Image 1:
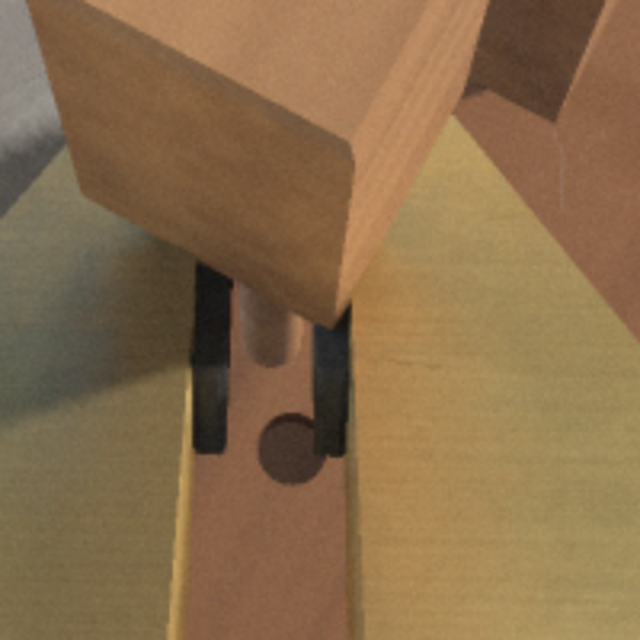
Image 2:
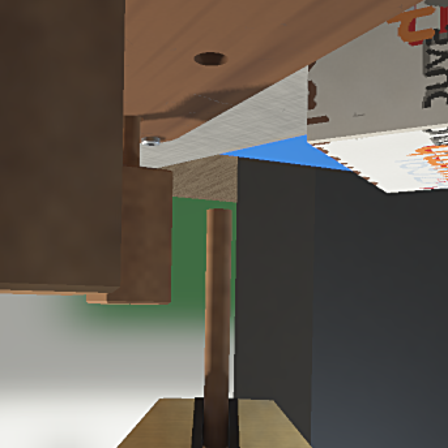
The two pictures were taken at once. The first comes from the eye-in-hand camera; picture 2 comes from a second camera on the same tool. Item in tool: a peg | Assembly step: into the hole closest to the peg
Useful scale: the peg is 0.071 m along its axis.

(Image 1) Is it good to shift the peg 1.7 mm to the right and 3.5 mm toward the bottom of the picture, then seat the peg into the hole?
Yes. It's already straight, so go ahead.
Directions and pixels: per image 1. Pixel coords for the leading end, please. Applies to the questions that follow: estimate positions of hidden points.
(271,337)
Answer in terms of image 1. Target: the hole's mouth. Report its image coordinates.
(291,448)
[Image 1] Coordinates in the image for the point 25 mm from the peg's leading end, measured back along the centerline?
(273,242)
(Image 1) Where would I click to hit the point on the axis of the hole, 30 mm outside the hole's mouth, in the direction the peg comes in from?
(297,370)
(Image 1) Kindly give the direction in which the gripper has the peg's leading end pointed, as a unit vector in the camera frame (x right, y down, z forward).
[0.00, 0.44, 0.90]
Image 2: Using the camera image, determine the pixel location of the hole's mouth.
(211,59)
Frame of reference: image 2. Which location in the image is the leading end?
(219,210)
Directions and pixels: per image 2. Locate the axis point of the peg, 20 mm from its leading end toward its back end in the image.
(217,331)
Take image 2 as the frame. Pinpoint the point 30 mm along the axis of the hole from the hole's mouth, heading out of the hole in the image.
(207,246)
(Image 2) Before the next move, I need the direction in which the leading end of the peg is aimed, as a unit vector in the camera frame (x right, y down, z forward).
[0.02, -1.00, 0.00]
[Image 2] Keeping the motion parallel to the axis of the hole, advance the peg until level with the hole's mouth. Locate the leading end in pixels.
(222,67)
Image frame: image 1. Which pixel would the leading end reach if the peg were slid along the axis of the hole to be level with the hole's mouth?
(270,402)
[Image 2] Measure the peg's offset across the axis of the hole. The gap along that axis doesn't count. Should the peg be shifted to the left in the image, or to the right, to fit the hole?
It should be shifted to the left.
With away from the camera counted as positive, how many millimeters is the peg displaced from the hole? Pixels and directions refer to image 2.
3.5 mm
